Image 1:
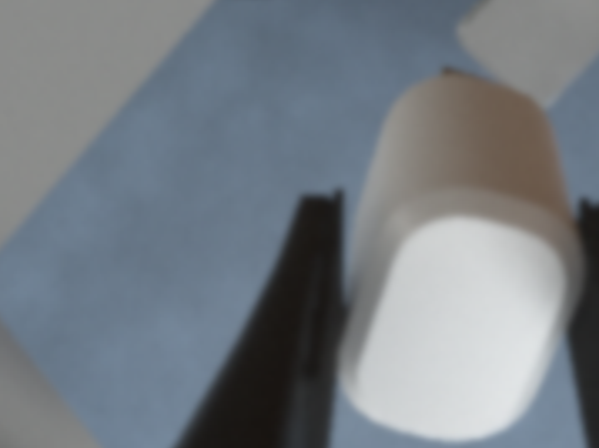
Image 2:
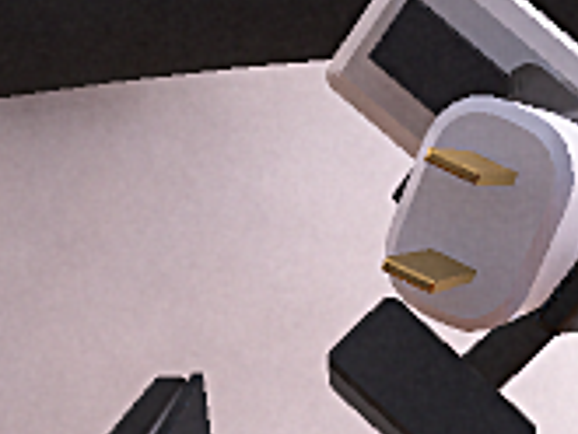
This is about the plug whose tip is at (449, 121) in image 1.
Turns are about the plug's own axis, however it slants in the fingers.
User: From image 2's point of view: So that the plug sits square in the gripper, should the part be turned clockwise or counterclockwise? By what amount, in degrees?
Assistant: Clockwise, 15°
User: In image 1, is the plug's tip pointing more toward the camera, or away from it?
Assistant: Away
